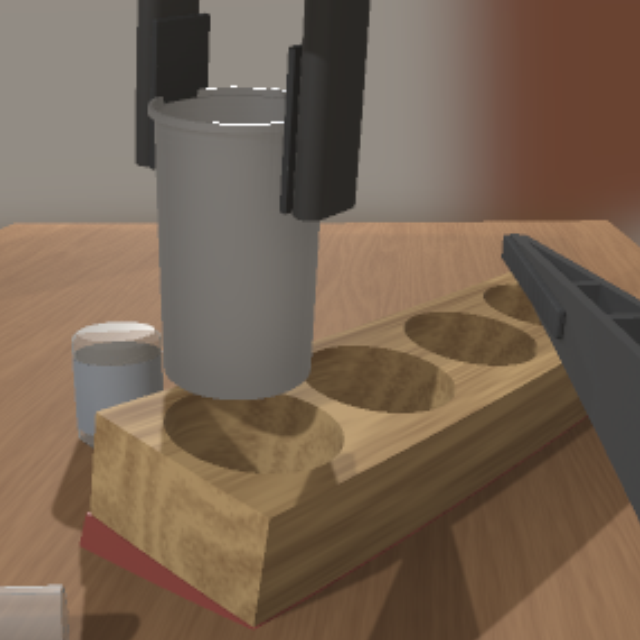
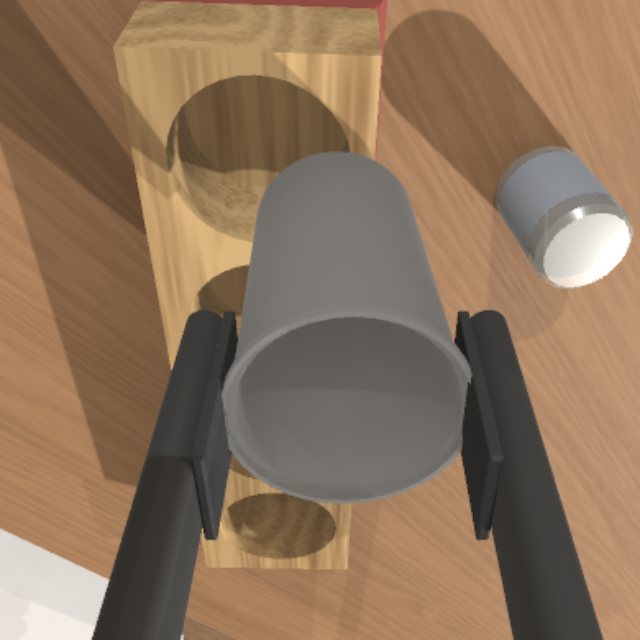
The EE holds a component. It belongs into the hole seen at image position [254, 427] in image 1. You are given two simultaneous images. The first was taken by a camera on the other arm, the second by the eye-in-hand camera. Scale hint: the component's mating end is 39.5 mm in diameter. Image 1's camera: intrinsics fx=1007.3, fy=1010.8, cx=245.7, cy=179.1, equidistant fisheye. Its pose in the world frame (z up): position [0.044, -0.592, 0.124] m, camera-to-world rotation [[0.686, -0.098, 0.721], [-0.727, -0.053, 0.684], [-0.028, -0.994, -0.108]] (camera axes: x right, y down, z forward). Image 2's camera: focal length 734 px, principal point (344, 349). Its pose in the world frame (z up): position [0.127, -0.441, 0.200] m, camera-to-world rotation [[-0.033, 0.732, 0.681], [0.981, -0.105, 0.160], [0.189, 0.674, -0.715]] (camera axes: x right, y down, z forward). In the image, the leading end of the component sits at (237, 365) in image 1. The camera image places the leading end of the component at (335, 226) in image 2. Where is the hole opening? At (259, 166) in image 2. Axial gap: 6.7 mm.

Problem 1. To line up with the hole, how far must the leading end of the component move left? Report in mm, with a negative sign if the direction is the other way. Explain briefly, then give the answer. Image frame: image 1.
Leading end at (237, 365), hole at (254, 427)
Gap along the axis ≈ 6.7 mm
Pushed straight in, it lands at (234, 387)
Its miss has a component of 24.4 px left
Scale that way ≈ 3.84 px/mm
Offset = 24.4 / 3.84 = 6.4 mm
Answer: -6.4
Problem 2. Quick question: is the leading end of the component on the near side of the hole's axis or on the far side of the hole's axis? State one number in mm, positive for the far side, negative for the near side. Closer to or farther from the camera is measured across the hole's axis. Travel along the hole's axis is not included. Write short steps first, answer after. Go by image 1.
Image 1: leading end at (237, 365), hole at (254, 427)
Image 2: leading end at (335, 226), hole at (259, 166)
Let g be the gap along the axis, d the offset away from image 1's camera, and s the offset to the right in image 1
s ≈ -6.4 mm
In image 1 it looks 16.0 mm out along the axis: 0.89 g + 0.46 d + 0.01 s = 16.0
In image 2 it looks 21.1 mm across the axis (right is positive): 0.79 d - 0.62 s = 21.1
Solving: g = 6.8 mm, d = 21.7 mm
Answer: +21.7
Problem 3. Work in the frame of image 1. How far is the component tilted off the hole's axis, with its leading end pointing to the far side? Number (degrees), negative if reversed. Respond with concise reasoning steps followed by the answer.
If it were straight, the component would be seen about 66° from end-on
It's seen about 64° from end-on
Its back end leans 66 - 64 = 2° to the near side, so its leading end points to the far side
Answer: +2
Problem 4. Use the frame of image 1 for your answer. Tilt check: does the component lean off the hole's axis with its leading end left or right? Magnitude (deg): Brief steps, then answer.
Leading end at (237, 365)
50 mm back along its center line: (239, 185)
If it were straight, that would be at (258, 184)
The difference has a component of 18.8 px left
At about 3.96 px/mm, that's 18.8 / 3.96 = 4.7 mm
Its back end leans asin(4.7 / 50) = 5° that way, so its leading end points right
Answer: right, 5°
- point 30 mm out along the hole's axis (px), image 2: (247, 235)
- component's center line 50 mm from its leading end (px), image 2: (344, 346)
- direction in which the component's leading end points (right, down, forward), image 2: [-0.05, -0.61, 0.79]
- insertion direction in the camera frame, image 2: [0.00, -0.68, 0.73]
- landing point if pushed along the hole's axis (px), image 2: (335, 211)
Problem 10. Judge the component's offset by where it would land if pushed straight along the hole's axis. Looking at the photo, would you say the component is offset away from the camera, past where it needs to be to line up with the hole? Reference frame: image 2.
Yes
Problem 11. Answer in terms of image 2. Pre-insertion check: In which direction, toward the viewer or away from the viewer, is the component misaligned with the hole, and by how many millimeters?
Away from the viewer, 10.7 mm
